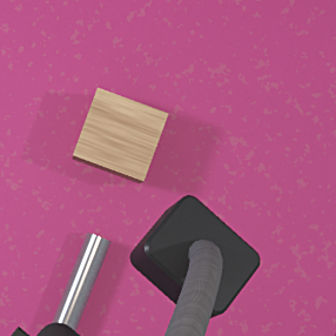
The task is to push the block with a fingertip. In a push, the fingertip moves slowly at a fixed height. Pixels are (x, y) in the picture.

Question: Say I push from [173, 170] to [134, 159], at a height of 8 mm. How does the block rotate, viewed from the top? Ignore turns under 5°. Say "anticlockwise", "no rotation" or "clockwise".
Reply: clockwise
